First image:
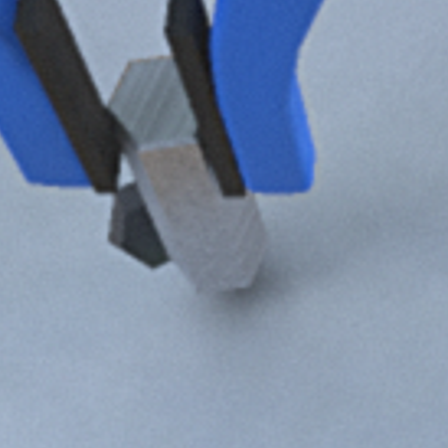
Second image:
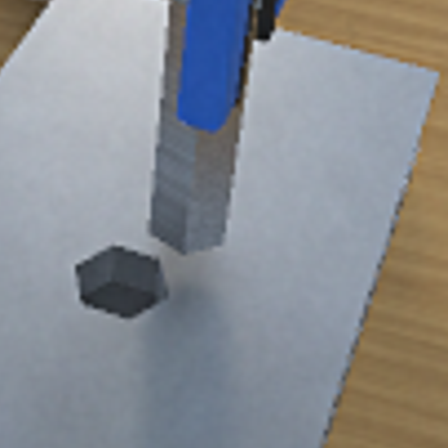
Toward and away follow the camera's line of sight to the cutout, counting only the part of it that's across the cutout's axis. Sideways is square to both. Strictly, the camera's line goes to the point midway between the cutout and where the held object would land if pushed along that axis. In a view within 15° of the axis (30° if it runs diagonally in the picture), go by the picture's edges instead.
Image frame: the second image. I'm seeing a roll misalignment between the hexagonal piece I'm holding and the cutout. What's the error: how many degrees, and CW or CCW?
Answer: 18° CW
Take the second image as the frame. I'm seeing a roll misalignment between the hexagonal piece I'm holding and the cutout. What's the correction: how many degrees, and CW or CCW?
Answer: 18° CCW
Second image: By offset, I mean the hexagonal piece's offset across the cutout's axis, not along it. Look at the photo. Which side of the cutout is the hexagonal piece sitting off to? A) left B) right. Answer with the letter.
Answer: B
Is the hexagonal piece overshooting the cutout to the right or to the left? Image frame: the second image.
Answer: right
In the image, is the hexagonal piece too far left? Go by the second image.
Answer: No
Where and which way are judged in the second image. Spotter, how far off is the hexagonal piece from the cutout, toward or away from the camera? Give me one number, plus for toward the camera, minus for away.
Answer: -5.8 mm
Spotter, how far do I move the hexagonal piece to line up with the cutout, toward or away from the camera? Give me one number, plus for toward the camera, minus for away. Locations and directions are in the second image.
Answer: +5.8 mm
